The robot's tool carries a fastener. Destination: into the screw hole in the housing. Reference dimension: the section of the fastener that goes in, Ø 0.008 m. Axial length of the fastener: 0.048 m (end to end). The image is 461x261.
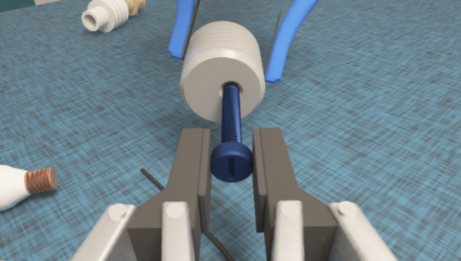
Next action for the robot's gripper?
It's lined up and straight, so push it straight in.
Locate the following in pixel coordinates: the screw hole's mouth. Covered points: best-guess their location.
(230, 91)
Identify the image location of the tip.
(231, 92)
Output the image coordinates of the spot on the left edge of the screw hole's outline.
(221, 91)
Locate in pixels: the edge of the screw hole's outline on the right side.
(240, 91)
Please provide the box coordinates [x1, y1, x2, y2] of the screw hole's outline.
[221, 83, 239, 98]
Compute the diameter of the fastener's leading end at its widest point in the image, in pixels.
17
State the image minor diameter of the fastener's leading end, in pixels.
14
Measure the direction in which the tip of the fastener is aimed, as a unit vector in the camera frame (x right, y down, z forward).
[0.00, -0.63, 0.78]
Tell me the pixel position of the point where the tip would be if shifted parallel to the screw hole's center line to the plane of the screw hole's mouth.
(230, 91)
